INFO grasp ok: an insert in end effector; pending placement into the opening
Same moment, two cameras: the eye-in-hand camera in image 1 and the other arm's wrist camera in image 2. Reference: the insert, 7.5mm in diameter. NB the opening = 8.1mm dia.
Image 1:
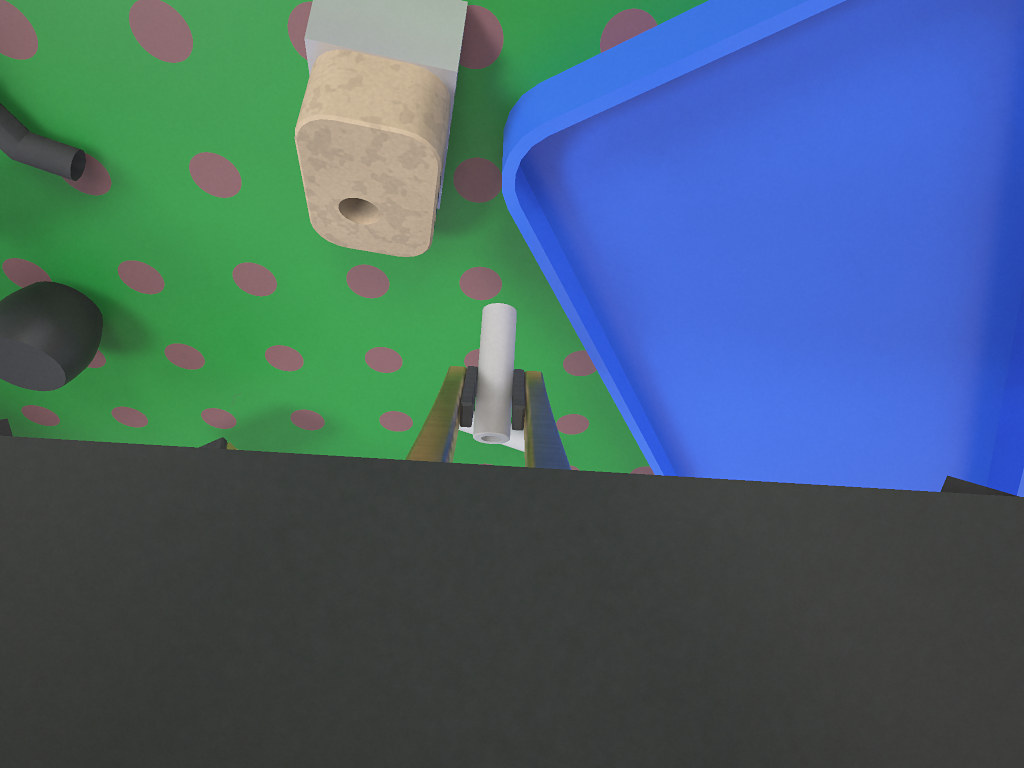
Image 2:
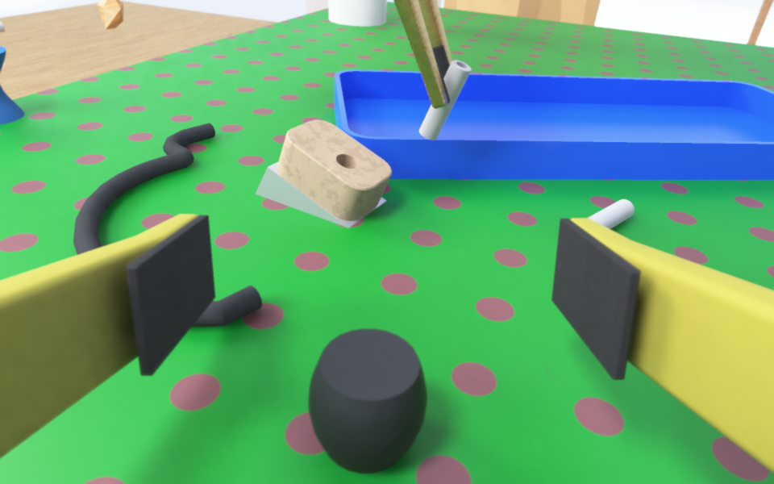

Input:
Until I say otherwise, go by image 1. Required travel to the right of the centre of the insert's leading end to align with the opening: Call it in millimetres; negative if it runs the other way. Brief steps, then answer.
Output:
Tip at [499, 311], opening at [359, 211]
Gap along the axis ≈ 9.8 mm
Pushed straight in, it lands at [503, 273]
Its miss has a component of 150.8 px to the right
Scale that way ≈ 4.82 px/mm
Offset = 150.8 / 4.82 = 31.3 mm
So: -31.3
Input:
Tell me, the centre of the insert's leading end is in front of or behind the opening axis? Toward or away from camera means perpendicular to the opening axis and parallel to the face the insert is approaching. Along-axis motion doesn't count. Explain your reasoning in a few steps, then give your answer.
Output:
Image 1: tip at [499, 311], opening at [359, 211]
Image 2: tip at [428, 134], opening at [347, 161]
Let g be the gap along the axis, d the offset away from image 1's camera, and s the offset to the right in image 1
s ≈ 31.3 mm
In image 1 it looks 12.7 mm out along the axis: 0.82 g + 0.57 d - 0.09 s = 12.7
In image 2 it looks 24.8 mm across the axis (right is positive): 0.91 d + 0.42 s = 24.8
Solving: g = 10.0 mm, d = 12.8 mm
So: Behind
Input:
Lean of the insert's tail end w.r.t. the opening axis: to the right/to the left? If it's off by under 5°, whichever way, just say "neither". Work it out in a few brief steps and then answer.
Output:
Tip at [499, 311]
20 mm back along its center line: [494, 397]
If it were straight, that would be at [491, 397]
The difference has a component of 2.6 px to the right
At about 4.83 px/mm, that's 2.6 / 4.83 = 0.5 mm
Its tail end leans asin(0.5 / 20) = 1° that way, so its tip points to the left
So: neither
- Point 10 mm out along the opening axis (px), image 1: [350, 254]
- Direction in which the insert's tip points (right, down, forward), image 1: [0.05, -0.93, 0.38]
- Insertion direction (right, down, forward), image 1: [0.08, -0.92, 0.38]
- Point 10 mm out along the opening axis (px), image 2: [355, 138]
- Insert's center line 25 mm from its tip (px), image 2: [457, 75]
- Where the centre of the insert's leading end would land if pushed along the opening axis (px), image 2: [418, 154]
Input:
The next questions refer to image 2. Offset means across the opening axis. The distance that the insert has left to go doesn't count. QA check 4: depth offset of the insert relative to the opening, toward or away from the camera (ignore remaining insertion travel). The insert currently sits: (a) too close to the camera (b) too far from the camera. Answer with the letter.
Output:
b
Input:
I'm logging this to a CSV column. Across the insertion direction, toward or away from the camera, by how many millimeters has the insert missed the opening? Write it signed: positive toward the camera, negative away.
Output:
-24.8
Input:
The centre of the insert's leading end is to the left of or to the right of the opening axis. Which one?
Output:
Right
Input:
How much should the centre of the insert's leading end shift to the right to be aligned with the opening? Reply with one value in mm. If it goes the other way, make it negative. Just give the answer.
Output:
-23.1
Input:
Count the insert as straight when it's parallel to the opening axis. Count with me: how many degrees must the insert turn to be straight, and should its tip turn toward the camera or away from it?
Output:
2 degrees, away from the camera.
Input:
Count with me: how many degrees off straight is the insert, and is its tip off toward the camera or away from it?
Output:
2 degrees, toward the camera.
